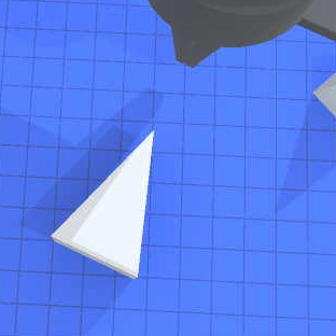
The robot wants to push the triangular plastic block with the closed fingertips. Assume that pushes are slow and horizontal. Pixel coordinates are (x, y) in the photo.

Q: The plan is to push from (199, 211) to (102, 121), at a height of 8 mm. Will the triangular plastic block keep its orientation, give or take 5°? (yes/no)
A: no
